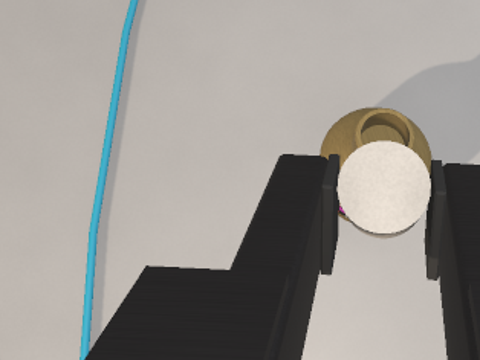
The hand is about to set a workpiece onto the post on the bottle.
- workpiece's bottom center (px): [383, 197]
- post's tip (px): [385, 135]
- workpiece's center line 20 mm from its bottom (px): [384, 187]
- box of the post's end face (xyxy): [355, 107, 415, 164]
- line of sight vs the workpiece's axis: 6°
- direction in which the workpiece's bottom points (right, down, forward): [-0.03, 0.08, 1.00]
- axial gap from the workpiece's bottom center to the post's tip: 12.2 mm
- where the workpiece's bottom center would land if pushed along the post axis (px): [378, 209]

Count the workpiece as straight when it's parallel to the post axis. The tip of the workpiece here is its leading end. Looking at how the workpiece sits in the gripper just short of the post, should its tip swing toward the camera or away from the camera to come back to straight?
Its tip should swing 11° toward the camera.

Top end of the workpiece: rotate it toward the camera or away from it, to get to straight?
Away

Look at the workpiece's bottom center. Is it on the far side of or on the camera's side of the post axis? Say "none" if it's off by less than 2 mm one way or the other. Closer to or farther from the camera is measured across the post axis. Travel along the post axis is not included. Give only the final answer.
camera's side

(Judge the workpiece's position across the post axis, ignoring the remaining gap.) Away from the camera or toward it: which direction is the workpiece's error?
Toward the camera.
